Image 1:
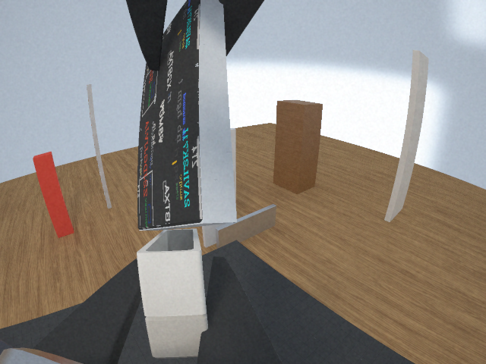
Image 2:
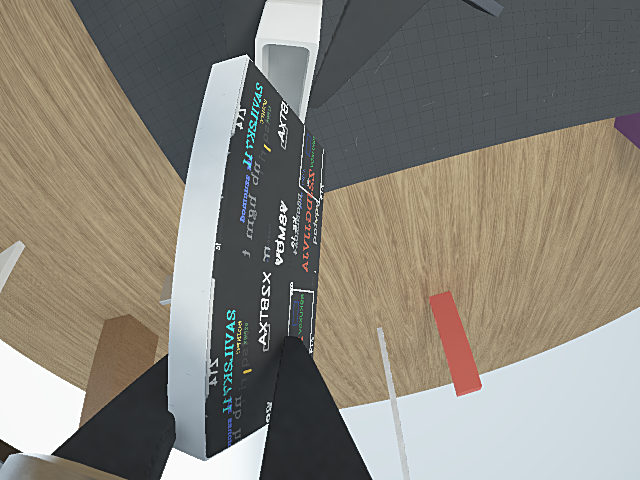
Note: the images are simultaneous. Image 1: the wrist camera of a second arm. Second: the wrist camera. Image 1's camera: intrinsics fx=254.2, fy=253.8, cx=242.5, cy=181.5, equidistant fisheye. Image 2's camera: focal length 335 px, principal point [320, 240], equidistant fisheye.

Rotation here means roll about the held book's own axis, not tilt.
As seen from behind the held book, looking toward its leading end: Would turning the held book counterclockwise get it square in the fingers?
No
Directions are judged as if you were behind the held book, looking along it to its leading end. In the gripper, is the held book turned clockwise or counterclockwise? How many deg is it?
20 degrees counterclockwise
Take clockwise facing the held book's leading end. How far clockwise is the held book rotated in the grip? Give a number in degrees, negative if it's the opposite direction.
20
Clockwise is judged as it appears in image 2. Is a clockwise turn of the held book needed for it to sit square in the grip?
Yes
